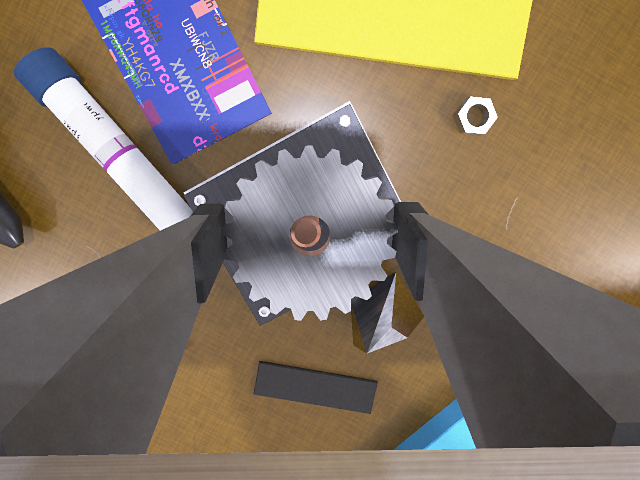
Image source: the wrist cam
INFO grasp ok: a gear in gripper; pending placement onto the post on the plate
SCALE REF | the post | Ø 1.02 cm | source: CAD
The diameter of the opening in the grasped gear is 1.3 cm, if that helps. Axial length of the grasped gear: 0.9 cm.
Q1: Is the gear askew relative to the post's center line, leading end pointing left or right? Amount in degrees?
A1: 0°
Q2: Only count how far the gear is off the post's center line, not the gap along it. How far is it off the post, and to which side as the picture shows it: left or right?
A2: 1.3 mm to the right
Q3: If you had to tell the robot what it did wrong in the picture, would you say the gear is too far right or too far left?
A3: I'd say it's too far right.
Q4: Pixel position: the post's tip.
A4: (305, 233)
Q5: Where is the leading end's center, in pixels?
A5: (309, 231)
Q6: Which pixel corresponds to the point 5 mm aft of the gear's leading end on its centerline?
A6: (309, 234)
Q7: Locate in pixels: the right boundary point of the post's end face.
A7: (317, 233)
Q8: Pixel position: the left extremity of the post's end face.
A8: (294, 233)
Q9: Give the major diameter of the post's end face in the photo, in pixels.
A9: 23 px
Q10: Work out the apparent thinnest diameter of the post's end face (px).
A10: 22 px
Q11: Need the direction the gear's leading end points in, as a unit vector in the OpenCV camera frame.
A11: [-0.02, -0.16, 0.99]
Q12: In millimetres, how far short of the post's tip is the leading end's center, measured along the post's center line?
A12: Hard to tell when looking along the axis: roughly 0 to 10 mm. A look from the side would settle it.
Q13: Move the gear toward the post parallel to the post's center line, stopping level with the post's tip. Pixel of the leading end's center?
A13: (309, 231)
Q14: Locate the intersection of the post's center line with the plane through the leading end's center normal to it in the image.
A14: (305, 233)
